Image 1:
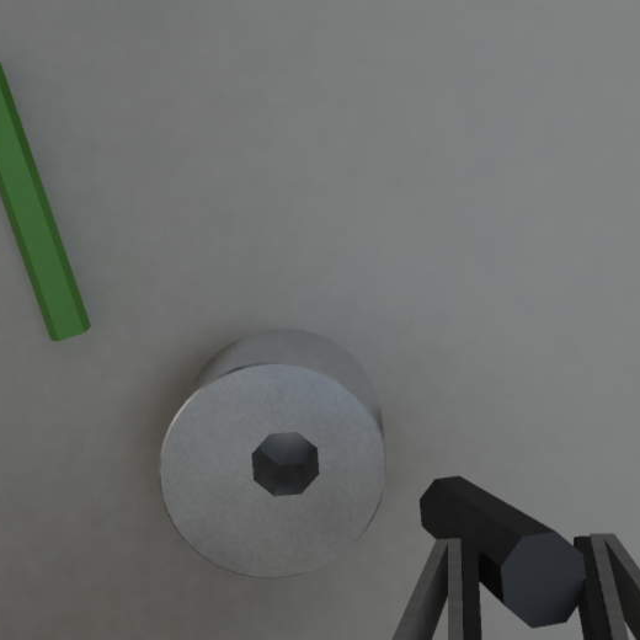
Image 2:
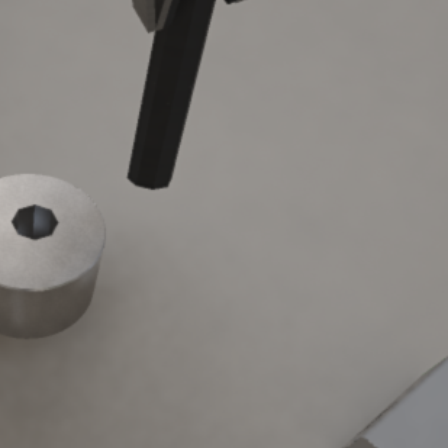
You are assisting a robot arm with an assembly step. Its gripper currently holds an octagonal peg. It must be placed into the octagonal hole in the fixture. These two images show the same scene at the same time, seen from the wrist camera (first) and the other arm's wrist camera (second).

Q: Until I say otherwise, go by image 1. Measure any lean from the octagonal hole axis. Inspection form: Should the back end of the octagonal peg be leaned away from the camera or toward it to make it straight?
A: The back end should be leaned 14.7° away from the camera.
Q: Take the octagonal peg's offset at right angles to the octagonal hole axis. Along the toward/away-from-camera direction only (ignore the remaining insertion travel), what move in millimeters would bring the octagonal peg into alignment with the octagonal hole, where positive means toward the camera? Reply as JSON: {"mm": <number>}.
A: {"mm": 6.5}
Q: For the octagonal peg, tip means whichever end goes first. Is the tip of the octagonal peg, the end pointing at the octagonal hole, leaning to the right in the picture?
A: No
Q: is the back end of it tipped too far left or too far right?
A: right
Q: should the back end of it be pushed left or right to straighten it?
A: left
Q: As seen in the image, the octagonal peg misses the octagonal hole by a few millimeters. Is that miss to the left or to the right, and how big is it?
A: To the right, 32.2 mm
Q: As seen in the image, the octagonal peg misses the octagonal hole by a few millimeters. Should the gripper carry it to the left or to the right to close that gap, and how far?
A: To the left, 32.2 mm
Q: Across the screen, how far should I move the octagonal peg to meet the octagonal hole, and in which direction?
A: 32.2 mm to the left
